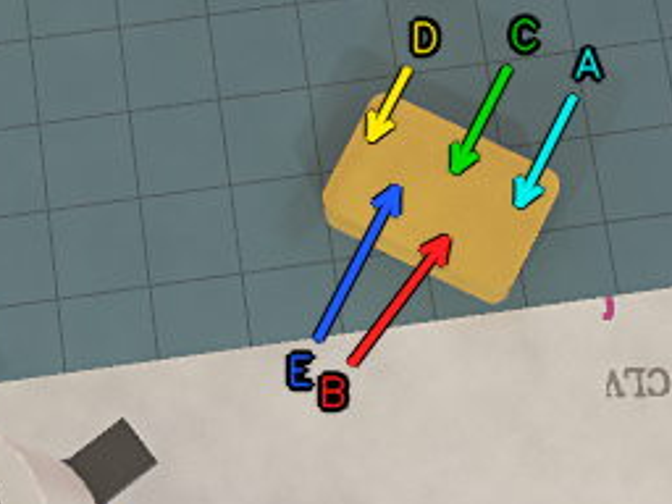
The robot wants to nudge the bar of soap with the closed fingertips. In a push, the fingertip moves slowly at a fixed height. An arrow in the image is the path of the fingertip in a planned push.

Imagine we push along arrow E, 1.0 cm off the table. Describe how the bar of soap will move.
It slides, and turns clockwise by about 30° (seen from above).
